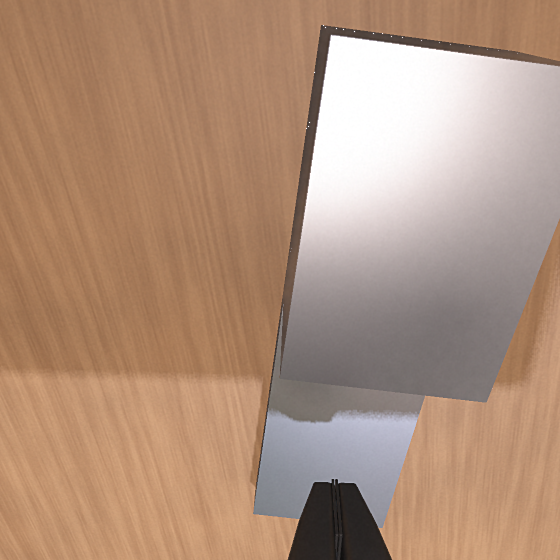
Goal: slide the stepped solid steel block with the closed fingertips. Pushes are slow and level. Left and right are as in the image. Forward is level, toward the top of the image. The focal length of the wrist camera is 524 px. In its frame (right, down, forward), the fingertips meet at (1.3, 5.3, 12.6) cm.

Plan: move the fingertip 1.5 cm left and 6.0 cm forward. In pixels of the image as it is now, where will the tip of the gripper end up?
(269, 275)

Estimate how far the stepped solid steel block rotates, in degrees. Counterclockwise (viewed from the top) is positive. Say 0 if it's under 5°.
-20

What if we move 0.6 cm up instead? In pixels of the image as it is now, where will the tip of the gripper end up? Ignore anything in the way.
(334, 520)

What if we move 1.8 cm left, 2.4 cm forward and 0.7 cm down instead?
(259, 398)

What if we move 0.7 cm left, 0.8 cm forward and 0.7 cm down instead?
(305, 452)
